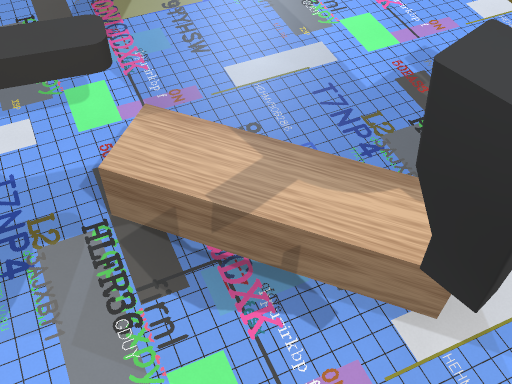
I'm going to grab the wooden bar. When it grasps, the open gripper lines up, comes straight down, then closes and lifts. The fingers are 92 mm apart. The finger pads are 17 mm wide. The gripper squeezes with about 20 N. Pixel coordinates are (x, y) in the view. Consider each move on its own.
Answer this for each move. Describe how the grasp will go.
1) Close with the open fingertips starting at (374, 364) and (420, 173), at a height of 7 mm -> It's held firmly, and lifts cleanly.
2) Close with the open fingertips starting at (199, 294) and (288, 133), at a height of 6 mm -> It's held firmly, and lifts cleanly.
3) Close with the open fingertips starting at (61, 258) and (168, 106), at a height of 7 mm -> It's held firmly, and lifts cleanly.
